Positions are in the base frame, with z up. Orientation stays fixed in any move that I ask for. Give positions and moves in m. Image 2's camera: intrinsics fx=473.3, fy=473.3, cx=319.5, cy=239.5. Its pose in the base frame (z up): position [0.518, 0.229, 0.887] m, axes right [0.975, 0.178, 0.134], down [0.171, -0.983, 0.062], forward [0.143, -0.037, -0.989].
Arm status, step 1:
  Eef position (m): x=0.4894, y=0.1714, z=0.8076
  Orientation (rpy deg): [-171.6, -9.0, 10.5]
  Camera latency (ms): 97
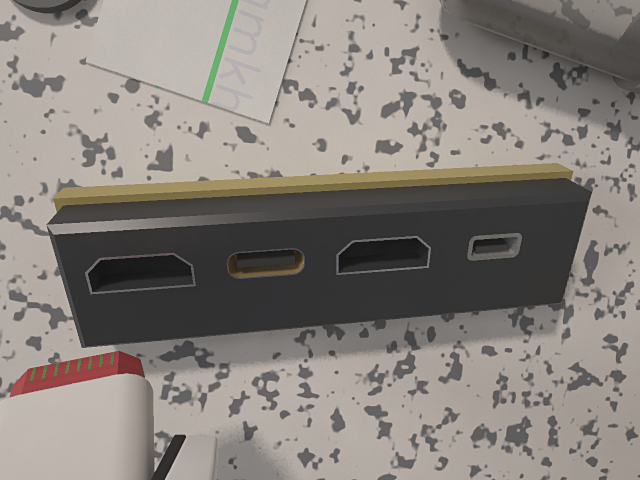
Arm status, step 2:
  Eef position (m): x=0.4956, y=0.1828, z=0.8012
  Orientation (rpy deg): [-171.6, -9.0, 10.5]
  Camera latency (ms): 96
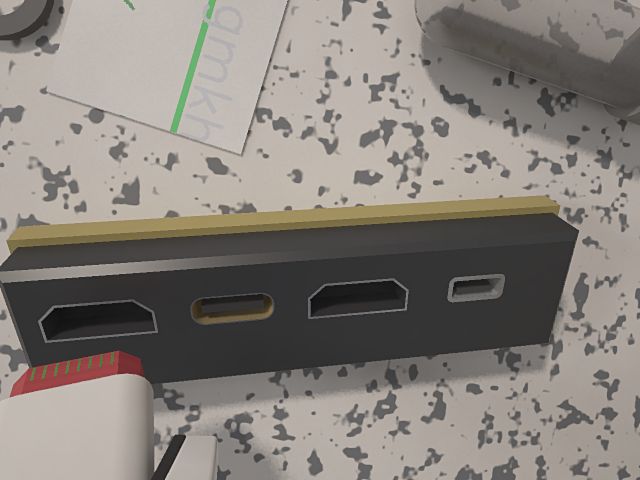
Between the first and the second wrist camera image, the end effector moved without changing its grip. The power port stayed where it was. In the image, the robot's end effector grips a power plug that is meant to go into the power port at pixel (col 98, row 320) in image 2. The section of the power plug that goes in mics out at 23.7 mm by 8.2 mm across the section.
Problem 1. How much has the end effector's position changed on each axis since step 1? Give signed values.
x=0.0062, y=0.0114, z=-0.0064
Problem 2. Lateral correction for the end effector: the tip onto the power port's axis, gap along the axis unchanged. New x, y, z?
x=0.4951, y=0.1846, z=0.8020
